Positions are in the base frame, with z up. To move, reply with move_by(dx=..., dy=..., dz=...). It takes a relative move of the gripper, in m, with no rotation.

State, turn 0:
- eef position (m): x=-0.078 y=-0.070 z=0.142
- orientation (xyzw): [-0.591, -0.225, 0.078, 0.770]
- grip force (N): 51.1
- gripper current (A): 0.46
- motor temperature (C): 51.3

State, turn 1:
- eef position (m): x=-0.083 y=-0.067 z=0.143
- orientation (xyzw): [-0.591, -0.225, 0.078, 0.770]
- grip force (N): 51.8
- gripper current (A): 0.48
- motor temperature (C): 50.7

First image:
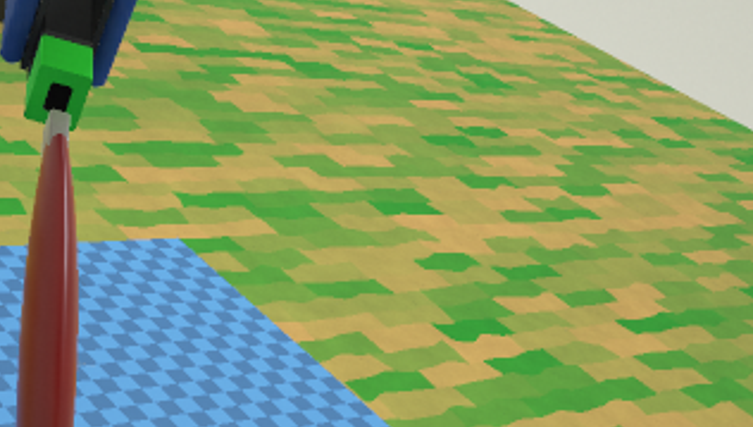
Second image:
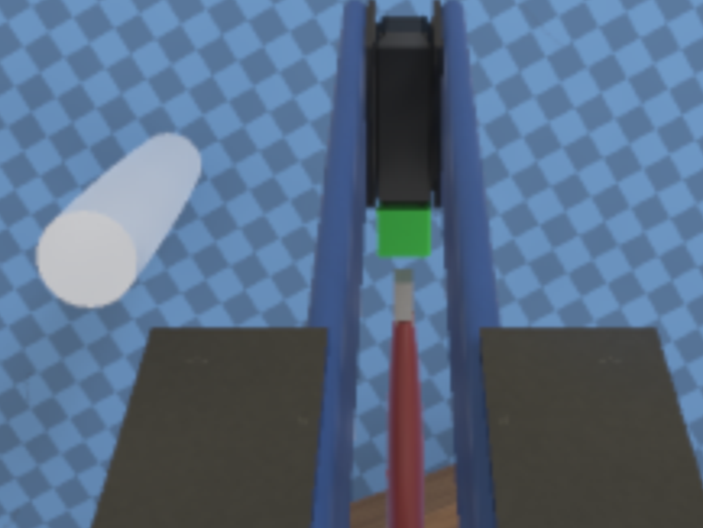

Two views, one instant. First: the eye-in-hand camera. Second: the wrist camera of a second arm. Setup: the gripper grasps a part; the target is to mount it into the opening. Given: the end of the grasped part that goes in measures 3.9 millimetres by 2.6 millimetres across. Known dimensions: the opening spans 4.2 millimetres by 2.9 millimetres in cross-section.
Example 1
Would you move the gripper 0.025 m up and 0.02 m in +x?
move_by(dx=0.020, dy=0.000, dz=0.025)
